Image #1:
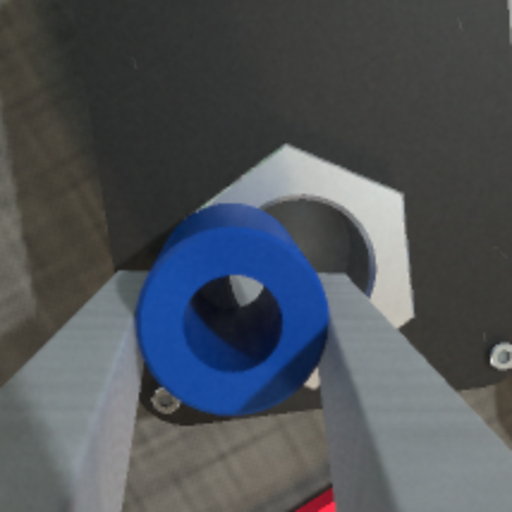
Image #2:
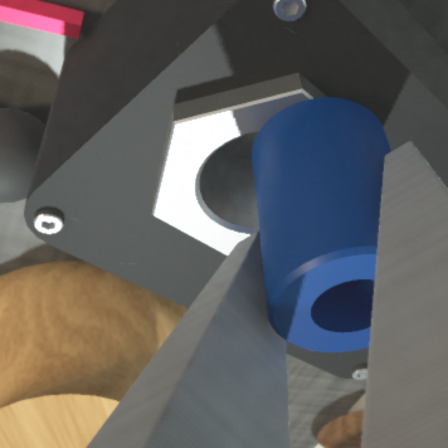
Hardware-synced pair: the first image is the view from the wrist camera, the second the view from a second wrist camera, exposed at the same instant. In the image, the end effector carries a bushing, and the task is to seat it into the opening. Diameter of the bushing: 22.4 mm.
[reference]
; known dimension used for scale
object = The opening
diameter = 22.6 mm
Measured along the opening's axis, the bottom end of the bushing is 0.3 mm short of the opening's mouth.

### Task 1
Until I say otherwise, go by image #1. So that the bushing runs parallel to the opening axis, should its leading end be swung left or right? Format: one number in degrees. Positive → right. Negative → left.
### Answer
+0.8
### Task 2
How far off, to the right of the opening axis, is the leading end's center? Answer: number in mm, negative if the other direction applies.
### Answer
-11.2
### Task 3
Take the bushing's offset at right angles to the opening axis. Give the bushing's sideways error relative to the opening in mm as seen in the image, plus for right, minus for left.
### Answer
-11.2 mm
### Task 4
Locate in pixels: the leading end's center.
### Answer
(230, 273)
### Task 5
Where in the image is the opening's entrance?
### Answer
(300, 270)
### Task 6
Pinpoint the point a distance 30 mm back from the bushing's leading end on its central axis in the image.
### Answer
(232, 322)
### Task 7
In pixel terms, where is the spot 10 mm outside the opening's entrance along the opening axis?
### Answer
(307, 283)
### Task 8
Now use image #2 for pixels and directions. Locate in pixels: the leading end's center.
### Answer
(320, 152)
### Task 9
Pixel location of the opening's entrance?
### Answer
(267, 185)
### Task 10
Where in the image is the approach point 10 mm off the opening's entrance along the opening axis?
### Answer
(273, 229)
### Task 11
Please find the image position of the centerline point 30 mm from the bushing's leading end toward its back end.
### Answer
(353, 302)
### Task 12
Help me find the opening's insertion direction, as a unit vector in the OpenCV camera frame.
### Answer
[-0.19, -0.64, 0.74]
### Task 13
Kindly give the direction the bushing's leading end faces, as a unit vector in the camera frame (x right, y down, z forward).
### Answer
[-0.18, -0.66, 0.73]
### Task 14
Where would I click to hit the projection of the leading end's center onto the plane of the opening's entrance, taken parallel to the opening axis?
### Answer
(319, 151)
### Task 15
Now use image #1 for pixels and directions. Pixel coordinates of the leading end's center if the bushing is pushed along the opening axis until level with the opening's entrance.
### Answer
(230, 272)
